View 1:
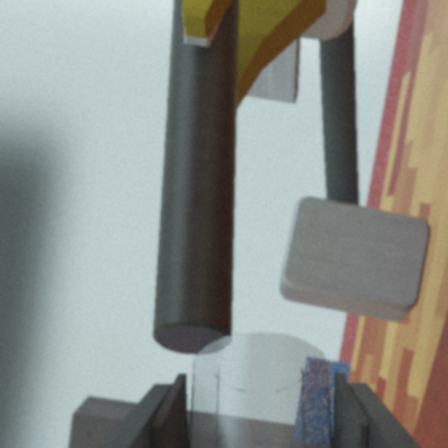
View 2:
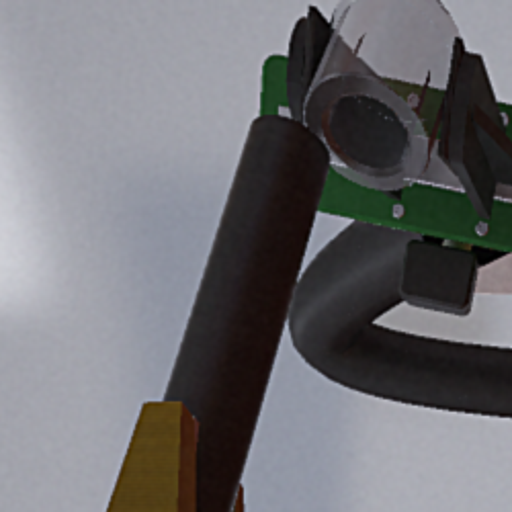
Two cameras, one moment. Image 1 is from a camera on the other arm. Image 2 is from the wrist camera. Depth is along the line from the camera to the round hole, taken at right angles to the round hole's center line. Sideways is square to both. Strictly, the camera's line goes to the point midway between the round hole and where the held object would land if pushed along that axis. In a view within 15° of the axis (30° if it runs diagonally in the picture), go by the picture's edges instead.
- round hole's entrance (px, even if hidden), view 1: [260, 368]
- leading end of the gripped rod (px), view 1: [192, 341]
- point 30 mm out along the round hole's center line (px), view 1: [260, 246]
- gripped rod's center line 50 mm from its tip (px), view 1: [201, 133]
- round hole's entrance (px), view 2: [367, 137]
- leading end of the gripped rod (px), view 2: [291, 144]
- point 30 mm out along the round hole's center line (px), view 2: [326, 252]
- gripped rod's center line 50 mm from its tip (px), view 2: [221, 377]
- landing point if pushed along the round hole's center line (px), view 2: [301, 121]
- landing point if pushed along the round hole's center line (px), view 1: [190, 369]

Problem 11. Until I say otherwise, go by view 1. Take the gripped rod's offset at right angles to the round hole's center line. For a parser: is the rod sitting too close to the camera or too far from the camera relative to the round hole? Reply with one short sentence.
It is too far from the camera.

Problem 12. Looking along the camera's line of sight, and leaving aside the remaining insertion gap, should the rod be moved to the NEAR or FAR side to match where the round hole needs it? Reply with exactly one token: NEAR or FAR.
NEAR

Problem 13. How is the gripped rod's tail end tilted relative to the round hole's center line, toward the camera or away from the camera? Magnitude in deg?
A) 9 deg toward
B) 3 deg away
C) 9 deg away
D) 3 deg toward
A

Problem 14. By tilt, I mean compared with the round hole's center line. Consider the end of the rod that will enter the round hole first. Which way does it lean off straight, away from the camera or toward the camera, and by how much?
Away from the camera, 9°
